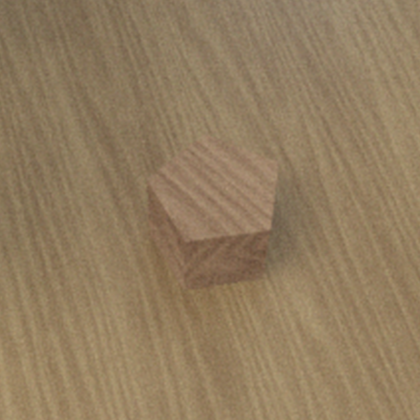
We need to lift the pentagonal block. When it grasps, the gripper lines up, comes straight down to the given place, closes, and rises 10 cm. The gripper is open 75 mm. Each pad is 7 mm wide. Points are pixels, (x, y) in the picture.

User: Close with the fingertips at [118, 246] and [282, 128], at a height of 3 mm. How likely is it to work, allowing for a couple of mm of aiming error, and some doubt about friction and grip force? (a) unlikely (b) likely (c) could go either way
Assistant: c
